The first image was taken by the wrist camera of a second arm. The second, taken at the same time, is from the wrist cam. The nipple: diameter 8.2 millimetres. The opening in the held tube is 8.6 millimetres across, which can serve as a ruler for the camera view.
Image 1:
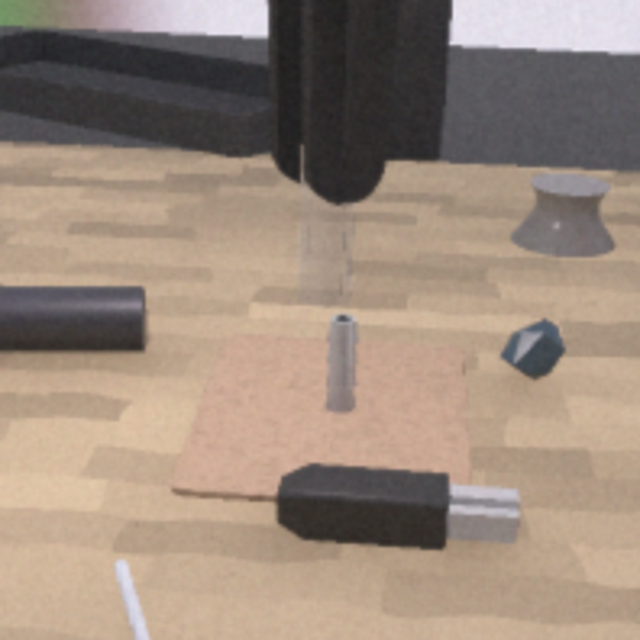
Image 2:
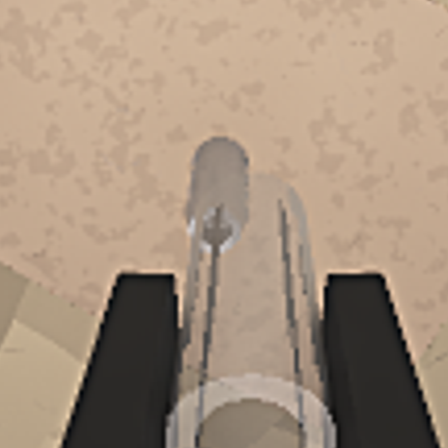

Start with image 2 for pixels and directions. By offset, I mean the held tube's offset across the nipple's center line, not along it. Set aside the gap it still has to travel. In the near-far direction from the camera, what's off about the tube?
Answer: It's too near the camera.
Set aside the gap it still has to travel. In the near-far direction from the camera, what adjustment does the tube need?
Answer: Move it farther from the camera.
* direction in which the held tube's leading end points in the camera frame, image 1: [-0.03, 0.88, 0.48]
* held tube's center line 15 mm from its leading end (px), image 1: [326, 241]
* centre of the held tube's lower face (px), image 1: [324, 298]
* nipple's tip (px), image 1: [343, 318]
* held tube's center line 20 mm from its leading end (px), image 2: [250, 299]
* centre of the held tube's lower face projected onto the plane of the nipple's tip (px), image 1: [324, 314]
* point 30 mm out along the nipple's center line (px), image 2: [204, 354]
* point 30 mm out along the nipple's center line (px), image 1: [348, 203]
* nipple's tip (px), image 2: [215, 231]
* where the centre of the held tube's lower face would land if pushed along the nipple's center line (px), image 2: [250, 207]
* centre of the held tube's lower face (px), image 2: [250, 221]
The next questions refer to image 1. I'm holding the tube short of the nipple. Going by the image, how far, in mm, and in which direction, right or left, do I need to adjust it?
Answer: 5 mm, right
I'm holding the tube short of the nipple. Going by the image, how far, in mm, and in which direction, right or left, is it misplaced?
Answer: 5 mm, left
